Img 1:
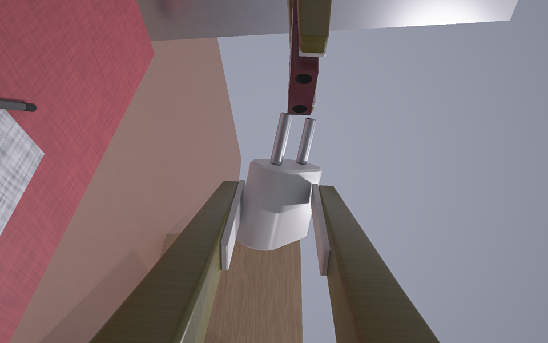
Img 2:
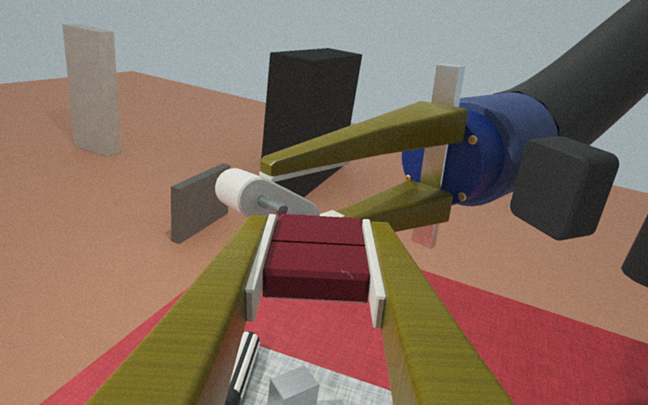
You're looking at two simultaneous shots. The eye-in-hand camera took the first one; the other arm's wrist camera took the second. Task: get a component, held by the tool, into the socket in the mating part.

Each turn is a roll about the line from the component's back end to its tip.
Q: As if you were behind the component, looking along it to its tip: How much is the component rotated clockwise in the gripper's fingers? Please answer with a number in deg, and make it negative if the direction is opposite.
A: -31.9
